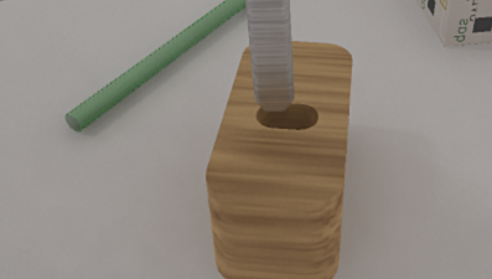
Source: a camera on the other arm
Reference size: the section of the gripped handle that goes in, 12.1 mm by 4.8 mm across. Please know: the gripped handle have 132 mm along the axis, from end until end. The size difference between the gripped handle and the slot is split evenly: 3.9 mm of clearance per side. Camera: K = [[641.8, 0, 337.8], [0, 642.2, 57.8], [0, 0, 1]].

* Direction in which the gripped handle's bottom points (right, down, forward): [0.00, 0.82, 0.57]
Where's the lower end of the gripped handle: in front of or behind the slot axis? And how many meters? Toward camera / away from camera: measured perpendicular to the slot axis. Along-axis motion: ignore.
In front, 0.0035 m
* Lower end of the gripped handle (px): (275, 108)
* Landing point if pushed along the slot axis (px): (275, 123)
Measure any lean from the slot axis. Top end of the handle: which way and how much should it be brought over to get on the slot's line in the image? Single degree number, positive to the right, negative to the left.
2°
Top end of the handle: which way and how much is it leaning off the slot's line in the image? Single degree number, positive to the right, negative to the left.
-2°
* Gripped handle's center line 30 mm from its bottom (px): (269, 25)
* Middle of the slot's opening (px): (287, 115)
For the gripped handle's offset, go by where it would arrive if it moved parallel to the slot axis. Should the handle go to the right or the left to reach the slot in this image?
The right
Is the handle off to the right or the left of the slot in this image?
The left
